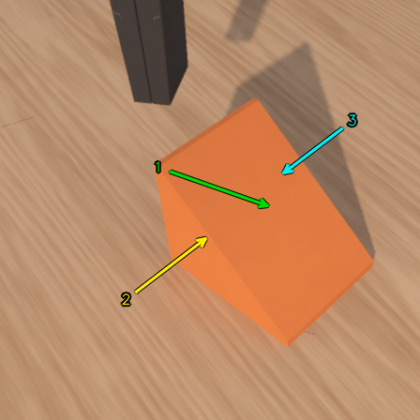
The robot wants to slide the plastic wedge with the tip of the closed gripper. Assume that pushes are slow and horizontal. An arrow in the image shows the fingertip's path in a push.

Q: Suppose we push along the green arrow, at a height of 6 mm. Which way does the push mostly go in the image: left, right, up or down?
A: right

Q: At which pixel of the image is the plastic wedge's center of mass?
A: (253, 221)

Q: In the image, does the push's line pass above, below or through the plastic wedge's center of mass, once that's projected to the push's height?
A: Above it

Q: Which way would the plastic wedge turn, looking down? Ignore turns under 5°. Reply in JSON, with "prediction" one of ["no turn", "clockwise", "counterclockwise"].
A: {"prediction": "clockwise"}
